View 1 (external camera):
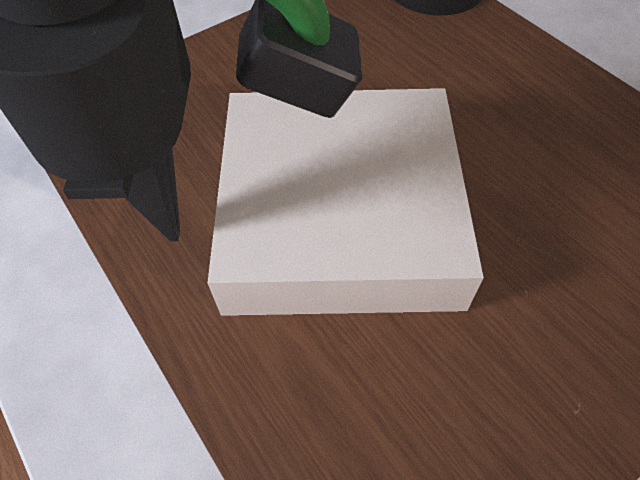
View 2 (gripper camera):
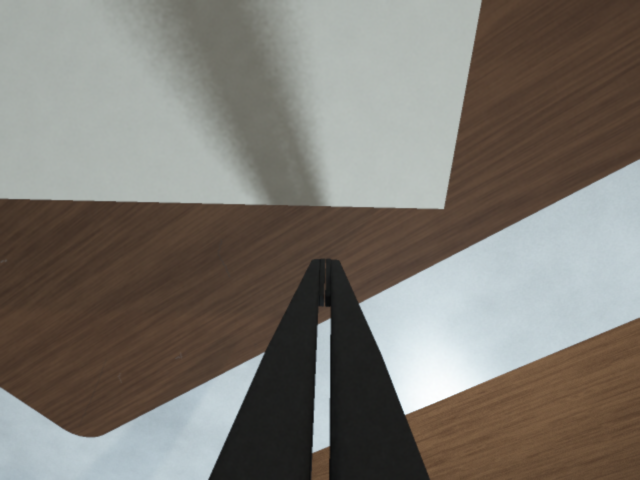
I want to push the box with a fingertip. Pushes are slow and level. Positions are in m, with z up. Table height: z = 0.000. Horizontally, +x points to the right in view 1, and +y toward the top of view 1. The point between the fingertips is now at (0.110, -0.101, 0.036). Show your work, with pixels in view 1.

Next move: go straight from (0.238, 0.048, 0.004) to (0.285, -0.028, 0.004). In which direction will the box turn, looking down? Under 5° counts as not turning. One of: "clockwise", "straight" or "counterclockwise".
Center of mass: (340, 194)
Path: (380, 93) to (455, 169)
Looking along the push, its line passes 0.085 m left of the center of mass.
Pushing on the left turns it clockwise.
Answer: clockwise
